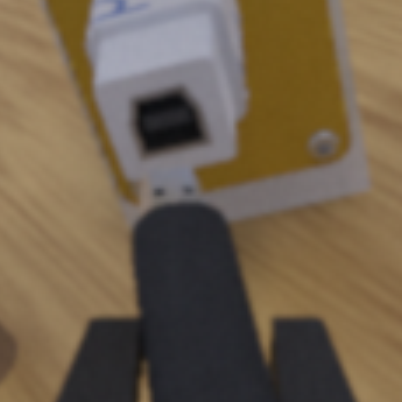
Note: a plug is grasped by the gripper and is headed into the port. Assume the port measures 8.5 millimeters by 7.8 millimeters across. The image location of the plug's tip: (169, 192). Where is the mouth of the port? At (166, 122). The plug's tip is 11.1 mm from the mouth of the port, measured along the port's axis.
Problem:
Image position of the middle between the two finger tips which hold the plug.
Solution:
(206, 334)

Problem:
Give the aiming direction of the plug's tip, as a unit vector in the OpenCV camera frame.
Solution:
[-0.13, -0.67, 0.73]

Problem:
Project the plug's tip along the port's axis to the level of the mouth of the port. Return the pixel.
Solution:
(171, 147)

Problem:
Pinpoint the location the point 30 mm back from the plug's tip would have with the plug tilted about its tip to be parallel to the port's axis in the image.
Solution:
(165, 353)

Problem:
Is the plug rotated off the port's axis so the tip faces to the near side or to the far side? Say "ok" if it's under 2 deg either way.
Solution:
Far side

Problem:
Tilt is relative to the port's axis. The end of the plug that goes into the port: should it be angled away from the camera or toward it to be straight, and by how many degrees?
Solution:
Toward the camera, 2.8°

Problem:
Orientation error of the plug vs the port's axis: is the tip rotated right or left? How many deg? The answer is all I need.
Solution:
Left, 6.9 deg

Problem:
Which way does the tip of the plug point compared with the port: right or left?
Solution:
Left

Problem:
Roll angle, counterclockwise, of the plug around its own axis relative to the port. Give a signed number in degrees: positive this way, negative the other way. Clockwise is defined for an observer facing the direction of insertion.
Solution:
-14.7

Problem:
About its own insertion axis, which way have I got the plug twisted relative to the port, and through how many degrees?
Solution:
Clockwise, through 14.7 degrees.

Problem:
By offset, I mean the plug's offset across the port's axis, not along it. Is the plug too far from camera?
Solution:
Yes

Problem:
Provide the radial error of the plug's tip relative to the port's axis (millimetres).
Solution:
3.9 mm
